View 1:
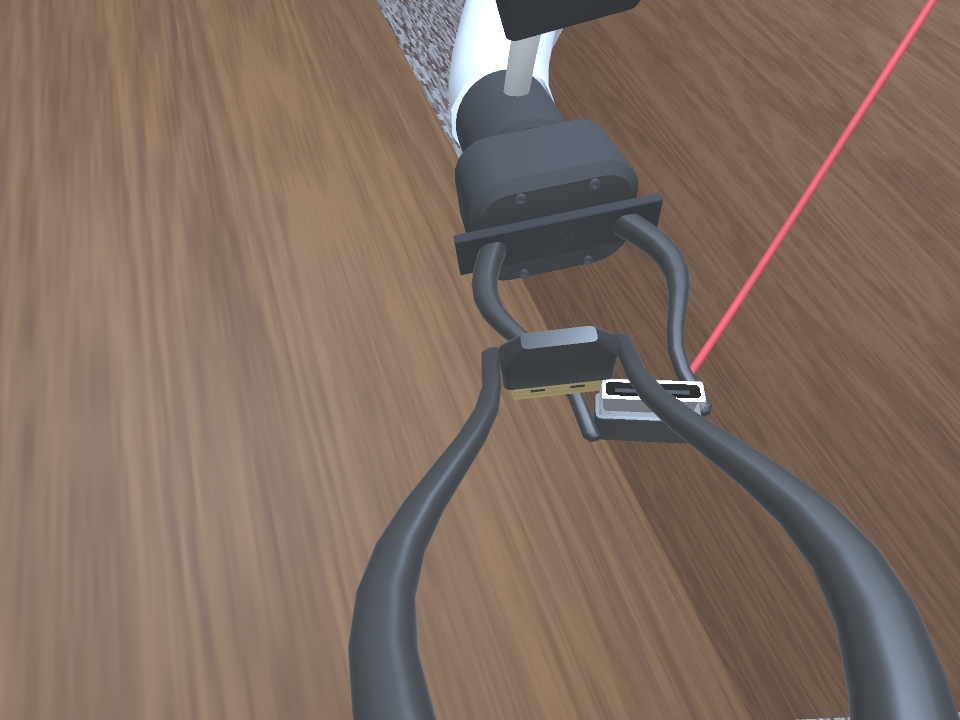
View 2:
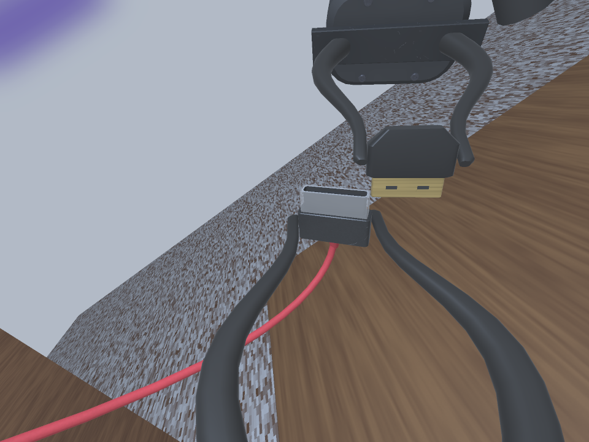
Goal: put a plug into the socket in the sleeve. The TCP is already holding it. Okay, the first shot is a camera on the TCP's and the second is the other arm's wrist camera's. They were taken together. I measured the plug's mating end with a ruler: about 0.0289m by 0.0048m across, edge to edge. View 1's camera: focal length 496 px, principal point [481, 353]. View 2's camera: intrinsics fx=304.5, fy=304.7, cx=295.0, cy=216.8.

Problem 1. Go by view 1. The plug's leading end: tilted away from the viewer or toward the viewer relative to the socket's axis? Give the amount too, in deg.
2° away
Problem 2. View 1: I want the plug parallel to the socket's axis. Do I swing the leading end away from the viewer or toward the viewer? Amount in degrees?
2° toward
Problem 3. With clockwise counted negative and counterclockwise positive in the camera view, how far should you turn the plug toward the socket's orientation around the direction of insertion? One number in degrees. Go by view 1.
-10°
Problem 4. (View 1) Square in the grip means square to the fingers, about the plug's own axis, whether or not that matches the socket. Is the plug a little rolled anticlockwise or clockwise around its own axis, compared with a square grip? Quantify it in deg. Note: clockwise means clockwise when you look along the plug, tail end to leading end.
1° anticlockwise
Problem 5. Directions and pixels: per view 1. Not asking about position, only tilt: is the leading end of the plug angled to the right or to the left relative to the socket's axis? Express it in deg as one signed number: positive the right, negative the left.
-1
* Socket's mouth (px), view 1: [652, 390]
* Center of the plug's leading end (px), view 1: [556, 389]
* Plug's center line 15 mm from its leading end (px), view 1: [557, 364]
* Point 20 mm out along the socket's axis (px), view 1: [664, 352]
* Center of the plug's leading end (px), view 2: [404, 195]
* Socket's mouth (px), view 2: [334, 191]
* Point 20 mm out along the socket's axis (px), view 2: [334, 149]
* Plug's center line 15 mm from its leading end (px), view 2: [409, 162]
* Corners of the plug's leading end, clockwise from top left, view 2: [370, 192], [438, 192], [441, 197], [371, 197]
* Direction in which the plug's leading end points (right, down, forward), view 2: [0.06, 0.86, 0.50]
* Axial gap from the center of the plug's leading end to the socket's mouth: 0 mm
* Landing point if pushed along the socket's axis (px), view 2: [404, 196]
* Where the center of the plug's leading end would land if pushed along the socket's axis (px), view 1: [556, 390]
